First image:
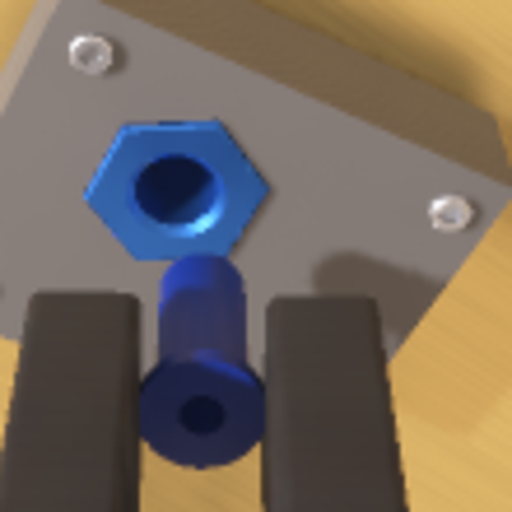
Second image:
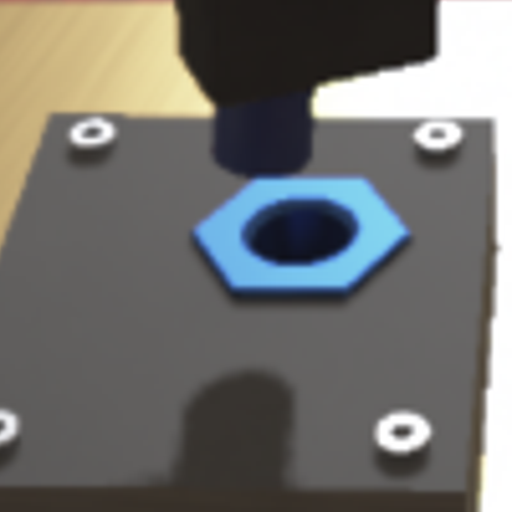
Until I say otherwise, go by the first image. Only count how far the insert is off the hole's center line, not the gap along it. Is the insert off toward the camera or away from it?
away
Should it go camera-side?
Yes.
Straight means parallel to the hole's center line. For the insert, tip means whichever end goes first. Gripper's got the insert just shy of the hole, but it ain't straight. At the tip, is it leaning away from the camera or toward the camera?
Away
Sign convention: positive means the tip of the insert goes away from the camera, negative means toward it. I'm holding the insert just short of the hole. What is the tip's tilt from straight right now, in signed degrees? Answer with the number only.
7.4
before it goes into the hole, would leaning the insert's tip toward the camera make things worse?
no
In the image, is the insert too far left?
No
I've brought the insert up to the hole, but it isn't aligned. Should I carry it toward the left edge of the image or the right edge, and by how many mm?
The left edge, 3.1 mm
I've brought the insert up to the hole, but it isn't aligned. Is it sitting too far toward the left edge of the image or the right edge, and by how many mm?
The right edge, 3.1 mm
